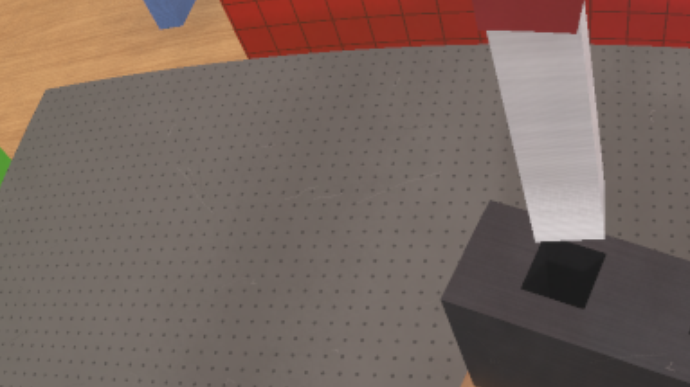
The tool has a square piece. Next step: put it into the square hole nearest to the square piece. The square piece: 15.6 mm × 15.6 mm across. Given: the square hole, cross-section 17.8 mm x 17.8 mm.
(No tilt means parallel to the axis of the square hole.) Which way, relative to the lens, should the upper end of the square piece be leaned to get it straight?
Toward the lens
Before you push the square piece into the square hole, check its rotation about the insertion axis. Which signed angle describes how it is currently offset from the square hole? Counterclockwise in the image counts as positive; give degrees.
+19°
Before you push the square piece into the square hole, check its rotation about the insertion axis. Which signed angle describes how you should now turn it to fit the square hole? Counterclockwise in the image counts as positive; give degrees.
-19°
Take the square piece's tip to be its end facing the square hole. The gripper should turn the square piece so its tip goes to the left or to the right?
So the tip goes to the left.
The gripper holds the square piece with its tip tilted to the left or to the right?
The tip is tilted to the right.
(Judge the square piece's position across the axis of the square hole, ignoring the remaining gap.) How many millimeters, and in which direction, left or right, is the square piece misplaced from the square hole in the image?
2.1 mm, right
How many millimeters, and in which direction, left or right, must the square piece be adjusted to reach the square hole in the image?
2.1 mm, left
